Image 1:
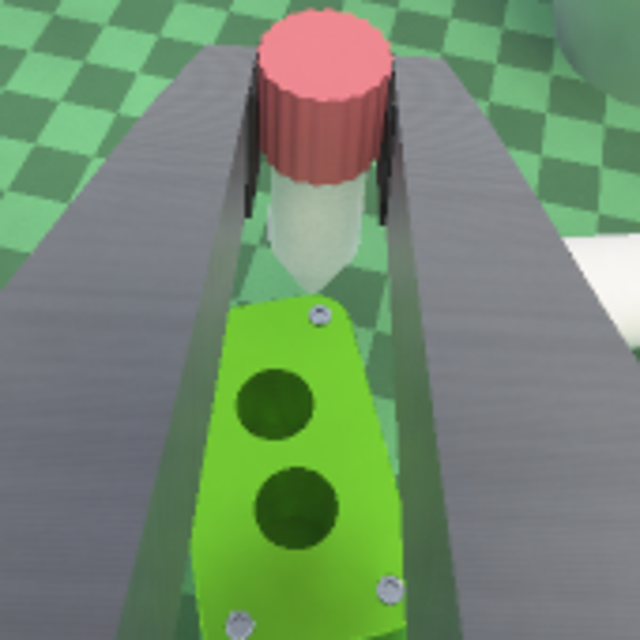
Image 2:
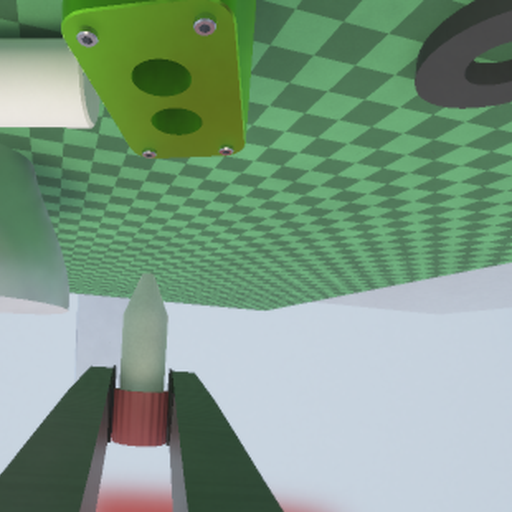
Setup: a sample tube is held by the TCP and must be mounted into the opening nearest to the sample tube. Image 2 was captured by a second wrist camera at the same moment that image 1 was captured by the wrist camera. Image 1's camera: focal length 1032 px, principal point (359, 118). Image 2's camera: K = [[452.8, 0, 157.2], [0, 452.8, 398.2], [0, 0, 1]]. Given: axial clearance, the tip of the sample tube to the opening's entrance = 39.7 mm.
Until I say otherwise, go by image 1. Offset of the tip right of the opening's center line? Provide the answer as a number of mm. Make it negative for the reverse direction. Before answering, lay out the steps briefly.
Tip at (311, 284), opening at (274, 403)
Gap along the axis ≈ 39.7 mm
Pushed straight in, it lands at (304, 419)
Its miss has a component of 29.7 px right
Scale that way ≈ 5.92 px/mm
Offset = 29.7 / 5.92 = 5.0 mm
Answer: 5.0
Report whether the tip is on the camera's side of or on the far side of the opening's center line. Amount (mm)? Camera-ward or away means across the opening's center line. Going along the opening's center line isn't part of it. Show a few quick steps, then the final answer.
Image 1: tip at (311, 284), opening at (274, 403)
Image 2: tip at (148, 274), opening at (176, 122)
Let g be the gap along the axis, d the offset away from image 1's camera, and s the offset to the right in image 1
s ≈ 5.0 mm
In image 1 it looks 16.1 mm out along the axis: 0.47 g + 0.88 d - 0.03 s = 16.1
In image 2 it looks 34.2 mm out along the axis: 0.89 g + 0.45 d = 34.2
Solving: g = 39.9 mm, d = -2.8 mm
Answer: 2.8 mm to the camera's side
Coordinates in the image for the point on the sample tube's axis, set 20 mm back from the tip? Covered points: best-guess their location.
(317, 194)
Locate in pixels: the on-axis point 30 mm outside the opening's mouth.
(276, 305)
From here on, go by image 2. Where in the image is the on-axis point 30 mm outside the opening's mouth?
(169, 240)
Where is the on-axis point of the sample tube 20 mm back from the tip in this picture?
(143, 351)
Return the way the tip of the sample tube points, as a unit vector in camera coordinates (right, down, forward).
[0.06, -0.99, -0.09]
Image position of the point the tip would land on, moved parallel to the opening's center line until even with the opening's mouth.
(157, 115)
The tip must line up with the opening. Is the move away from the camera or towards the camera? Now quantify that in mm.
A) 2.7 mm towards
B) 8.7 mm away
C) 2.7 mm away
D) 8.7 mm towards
C
